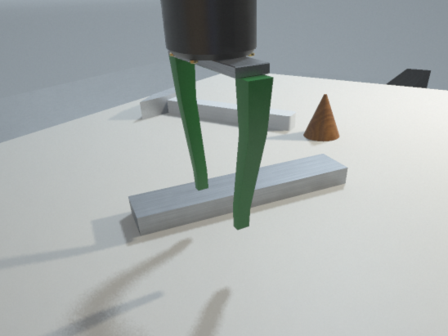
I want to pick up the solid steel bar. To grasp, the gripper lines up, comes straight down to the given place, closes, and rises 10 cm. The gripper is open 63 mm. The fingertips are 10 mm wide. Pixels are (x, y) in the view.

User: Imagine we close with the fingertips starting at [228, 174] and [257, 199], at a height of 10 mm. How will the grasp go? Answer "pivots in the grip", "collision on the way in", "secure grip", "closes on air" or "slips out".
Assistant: secure grip
